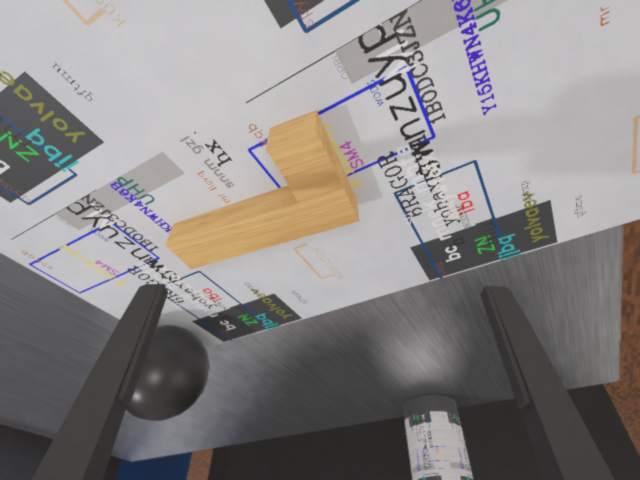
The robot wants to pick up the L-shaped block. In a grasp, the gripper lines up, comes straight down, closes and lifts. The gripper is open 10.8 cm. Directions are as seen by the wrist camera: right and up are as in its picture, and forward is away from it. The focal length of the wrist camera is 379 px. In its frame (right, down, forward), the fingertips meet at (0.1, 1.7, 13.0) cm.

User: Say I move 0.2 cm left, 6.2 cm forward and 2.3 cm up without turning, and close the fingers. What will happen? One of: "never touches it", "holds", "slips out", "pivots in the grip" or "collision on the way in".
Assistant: collision on the way in

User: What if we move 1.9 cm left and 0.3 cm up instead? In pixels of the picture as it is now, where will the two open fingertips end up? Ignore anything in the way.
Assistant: (111, 278) and (425, 280)

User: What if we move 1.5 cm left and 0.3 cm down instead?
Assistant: (122, 297) and (437, 299)
